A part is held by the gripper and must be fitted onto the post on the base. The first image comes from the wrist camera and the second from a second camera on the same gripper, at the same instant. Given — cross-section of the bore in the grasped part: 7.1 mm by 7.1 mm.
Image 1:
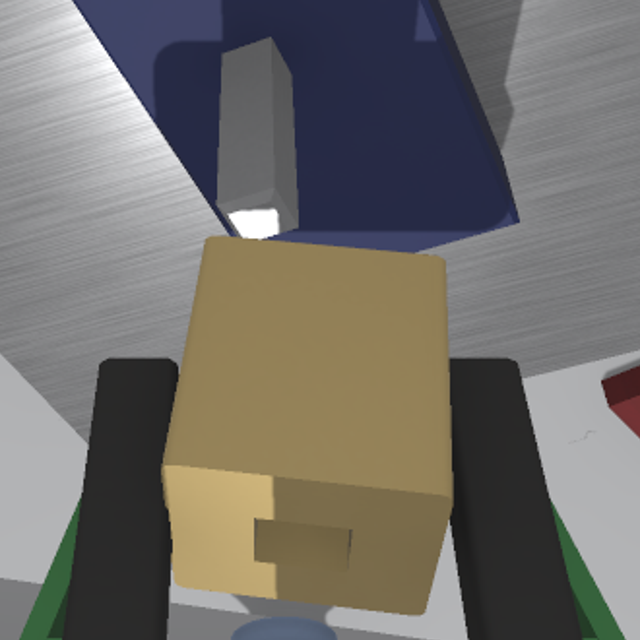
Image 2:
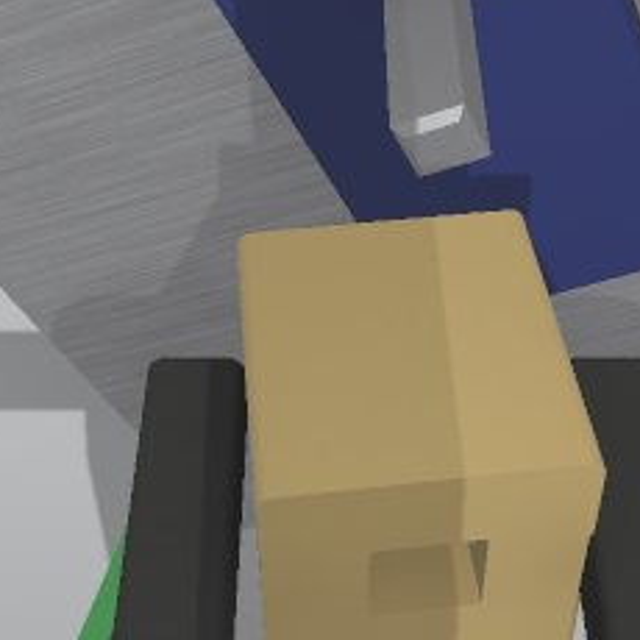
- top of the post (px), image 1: [258, 222]
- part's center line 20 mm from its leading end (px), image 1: [301, 543]
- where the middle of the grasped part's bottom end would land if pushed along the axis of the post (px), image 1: [312, 200]
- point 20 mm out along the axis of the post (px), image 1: [259, 398]
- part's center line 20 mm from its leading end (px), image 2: [426, 576]
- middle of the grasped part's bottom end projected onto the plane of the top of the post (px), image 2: [373, 176]
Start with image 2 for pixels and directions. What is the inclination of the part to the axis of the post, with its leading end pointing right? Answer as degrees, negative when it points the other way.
-7
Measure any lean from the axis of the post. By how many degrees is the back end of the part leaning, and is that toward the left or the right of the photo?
7°, toward the right.
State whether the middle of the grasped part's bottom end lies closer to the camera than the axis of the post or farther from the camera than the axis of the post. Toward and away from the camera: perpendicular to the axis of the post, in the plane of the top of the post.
farther
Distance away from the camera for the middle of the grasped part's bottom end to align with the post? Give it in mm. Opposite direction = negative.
-2.7
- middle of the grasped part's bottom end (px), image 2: [378, 314]
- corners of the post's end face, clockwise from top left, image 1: [227, 214], [270, 201], [288, 230], [246, 243]
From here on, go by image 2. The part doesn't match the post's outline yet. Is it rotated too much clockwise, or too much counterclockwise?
It's rotated too much clockwise.
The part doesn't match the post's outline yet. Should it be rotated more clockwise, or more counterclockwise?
It should be rotated more counterclockwise.
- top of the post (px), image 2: [441, 149]
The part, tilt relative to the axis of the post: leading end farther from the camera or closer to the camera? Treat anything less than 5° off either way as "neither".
neither
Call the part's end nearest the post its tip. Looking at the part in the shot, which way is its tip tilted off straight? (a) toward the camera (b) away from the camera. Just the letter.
b
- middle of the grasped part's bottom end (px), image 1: [320, 314]
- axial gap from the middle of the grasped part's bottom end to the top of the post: 13.7 mm
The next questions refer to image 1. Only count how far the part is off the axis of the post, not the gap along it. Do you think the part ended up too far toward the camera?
Yes
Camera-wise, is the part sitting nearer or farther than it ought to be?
nearer
